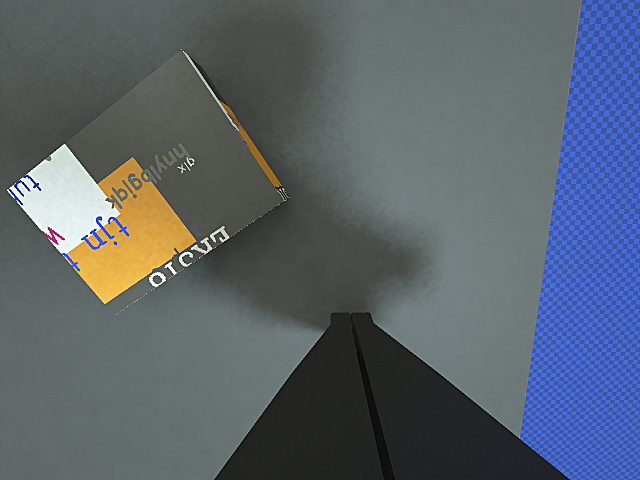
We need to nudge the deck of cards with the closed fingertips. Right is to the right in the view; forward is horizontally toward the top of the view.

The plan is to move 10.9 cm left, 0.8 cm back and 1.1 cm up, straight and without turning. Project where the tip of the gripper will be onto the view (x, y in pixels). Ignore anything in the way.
[90, 359]

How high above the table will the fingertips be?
1.9 cm

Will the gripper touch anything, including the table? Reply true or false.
false

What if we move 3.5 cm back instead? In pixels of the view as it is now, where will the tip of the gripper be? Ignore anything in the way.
[349, 401]

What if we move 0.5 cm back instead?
[350, 342]

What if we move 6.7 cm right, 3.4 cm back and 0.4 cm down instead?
[490, 394]

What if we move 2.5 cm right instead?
[408, 332]

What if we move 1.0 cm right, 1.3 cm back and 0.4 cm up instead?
[374, 365]
